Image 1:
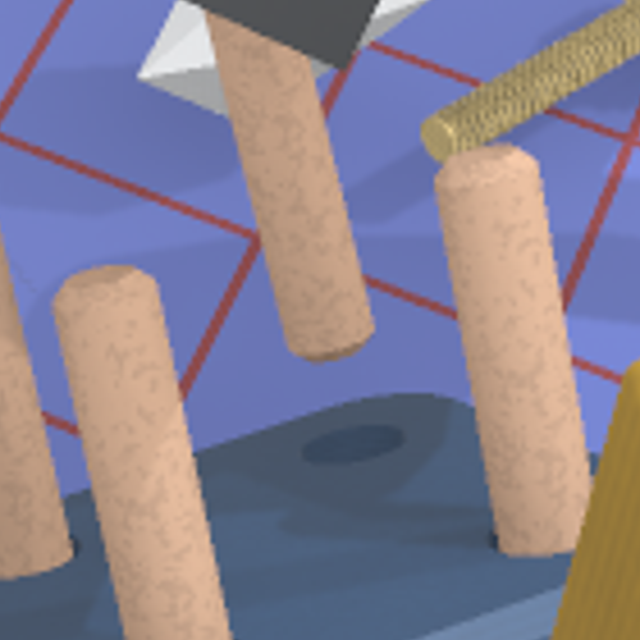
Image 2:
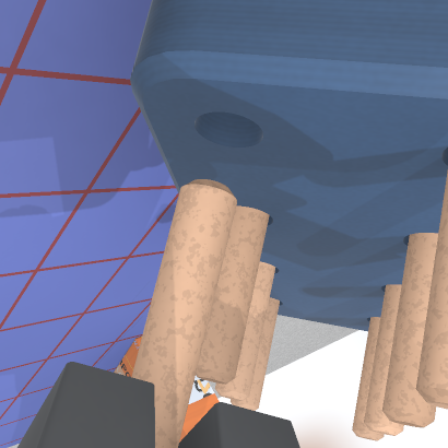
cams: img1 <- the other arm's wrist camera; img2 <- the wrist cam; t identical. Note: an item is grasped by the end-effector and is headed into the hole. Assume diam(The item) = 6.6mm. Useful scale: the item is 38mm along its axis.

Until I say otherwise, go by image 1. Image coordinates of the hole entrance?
(352, 444)

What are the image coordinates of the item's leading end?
(334, 352)

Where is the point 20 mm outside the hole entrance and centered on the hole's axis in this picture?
(303, 191)

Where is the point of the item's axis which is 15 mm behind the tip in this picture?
(287, 161)

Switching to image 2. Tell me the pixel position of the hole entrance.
(228, 130)

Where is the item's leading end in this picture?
(210, 186)

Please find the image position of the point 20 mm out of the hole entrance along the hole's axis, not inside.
(190, 295)

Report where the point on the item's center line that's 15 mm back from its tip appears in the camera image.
(178, 314)

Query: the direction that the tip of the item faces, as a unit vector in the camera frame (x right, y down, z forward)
[0.25, -0.95, 0.17]

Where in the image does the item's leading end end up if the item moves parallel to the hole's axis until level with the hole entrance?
(224, 129)

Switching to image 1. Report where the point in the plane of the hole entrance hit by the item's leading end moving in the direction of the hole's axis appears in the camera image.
(352, 442)

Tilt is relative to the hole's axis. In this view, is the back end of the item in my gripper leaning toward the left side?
Yes

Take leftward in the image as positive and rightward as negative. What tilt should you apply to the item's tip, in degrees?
3°

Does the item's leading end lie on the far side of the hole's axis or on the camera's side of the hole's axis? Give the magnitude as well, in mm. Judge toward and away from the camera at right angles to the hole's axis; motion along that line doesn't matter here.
1 mm to the far side

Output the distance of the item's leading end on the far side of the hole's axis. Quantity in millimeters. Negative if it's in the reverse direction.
1
